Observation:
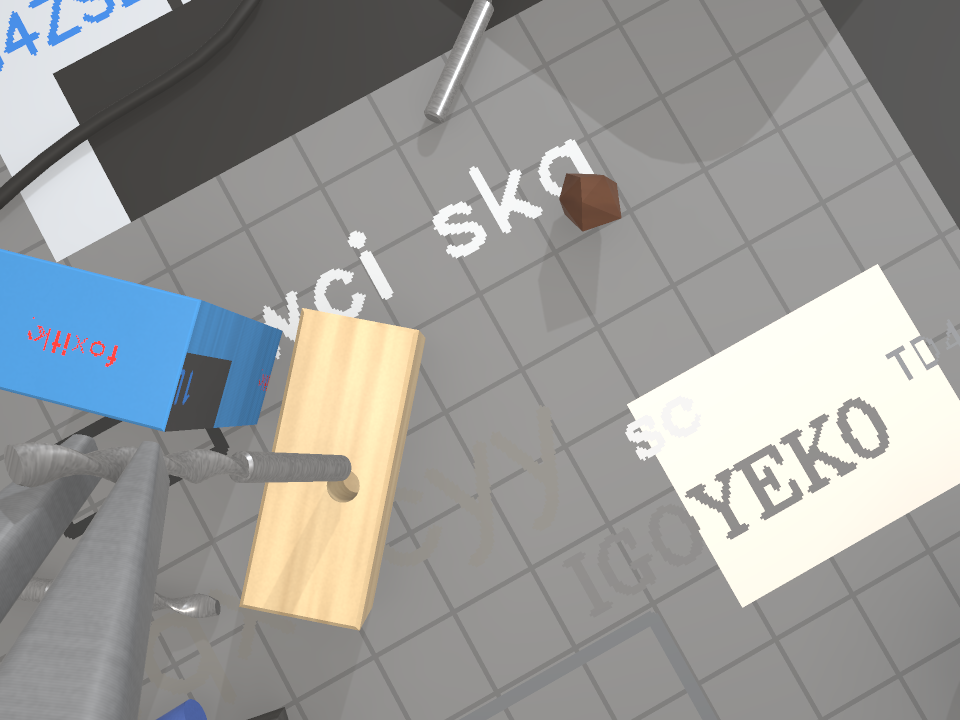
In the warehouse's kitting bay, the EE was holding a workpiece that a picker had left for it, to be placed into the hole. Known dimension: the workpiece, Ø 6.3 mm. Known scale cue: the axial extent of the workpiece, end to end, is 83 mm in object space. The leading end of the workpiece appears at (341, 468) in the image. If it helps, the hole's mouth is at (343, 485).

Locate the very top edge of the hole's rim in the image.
(343, 469)

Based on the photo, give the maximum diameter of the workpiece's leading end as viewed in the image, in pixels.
21 px

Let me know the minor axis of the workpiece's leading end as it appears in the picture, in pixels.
18 px

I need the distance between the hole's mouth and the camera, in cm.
18.3 cm

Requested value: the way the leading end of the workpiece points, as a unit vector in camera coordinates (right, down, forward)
[0.36, 0.15, 0.92]

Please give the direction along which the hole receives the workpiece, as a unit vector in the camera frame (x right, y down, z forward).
[0.00, 0.07, 1.00]

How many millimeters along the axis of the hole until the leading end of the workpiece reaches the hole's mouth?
Hard to tell when looking along the axis: roughly 2 to 21 mm. A look from the side would settle it.

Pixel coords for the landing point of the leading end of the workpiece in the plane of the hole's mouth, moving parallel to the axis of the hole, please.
(345, 466)

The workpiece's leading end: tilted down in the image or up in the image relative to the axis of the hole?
Down

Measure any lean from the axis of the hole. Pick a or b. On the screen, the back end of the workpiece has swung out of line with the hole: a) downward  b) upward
b

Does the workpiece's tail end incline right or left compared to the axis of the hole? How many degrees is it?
Left, 21°

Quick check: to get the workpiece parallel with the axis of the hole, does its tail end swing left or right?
Right

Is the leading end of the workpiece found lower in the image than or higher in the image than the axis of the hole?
Higher
